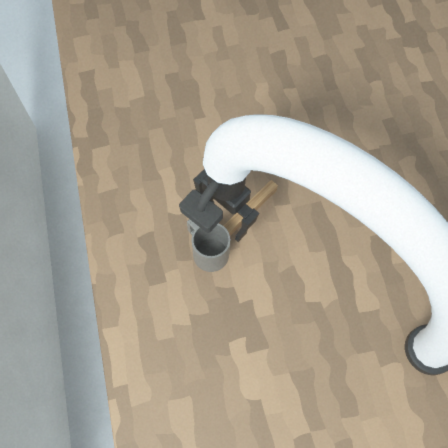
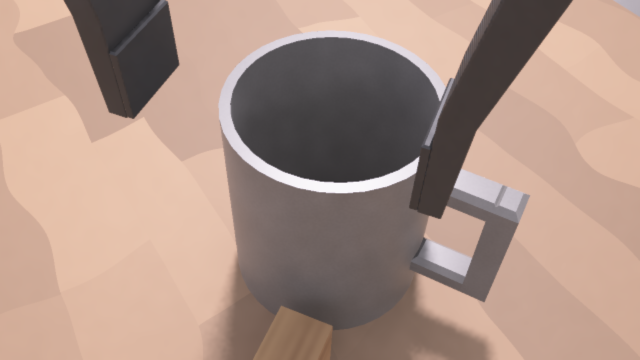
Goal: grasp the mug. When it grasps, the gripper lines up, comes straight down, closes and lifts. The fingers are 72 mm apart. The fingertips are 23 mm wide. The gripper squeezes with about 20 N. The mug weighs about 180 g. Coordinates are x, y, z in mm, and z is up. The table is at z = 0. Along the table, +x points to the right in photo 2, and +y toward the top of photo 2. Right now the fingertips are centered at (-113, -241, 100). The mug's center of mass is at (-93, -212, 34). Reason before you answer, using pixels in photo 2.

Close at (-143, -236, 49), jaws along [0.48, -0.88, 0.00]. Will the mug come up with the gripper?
Open fingertips: (154, 157) and (241, 323)
Their height above the table: 49 mm
Way in: clear.
Between the pads: nothing. They close 4 mm to the side of it.
Answer: No.
